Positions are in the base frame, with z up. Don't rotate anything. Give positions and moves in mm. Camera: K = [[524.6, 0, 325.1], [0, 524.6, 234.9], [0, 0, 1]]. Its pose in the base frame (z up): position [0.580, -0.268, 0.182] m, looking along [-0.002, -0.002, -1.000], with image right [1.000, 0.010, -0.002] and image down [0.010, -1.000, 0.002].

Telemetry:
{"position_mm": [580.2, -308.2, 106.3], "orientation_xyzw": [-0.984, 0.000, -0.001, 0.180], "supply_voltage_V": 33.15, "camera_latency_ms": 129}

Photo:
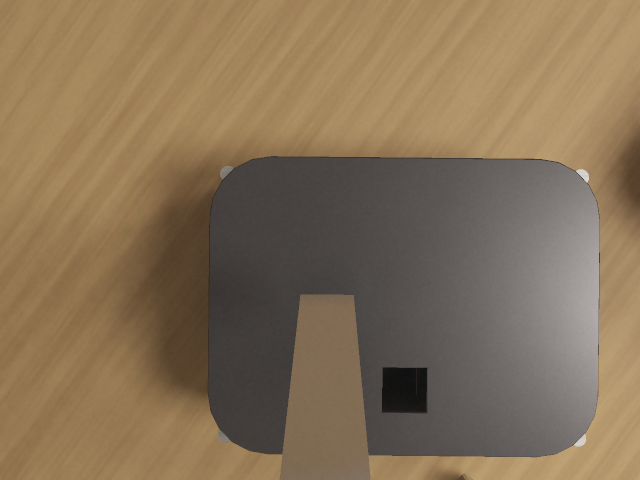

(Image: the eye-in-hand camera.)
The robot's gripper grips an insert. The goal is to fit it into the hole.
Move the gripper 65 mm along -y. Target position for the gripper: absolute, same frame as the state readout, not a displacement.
[580.2, -373.2, 106.3]
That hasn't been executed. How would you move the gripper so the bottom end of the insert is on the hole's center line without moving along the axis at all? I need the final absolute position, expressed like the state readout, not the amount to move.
[604.7, -335.9, 106.3]
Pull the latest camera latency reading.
129 ms
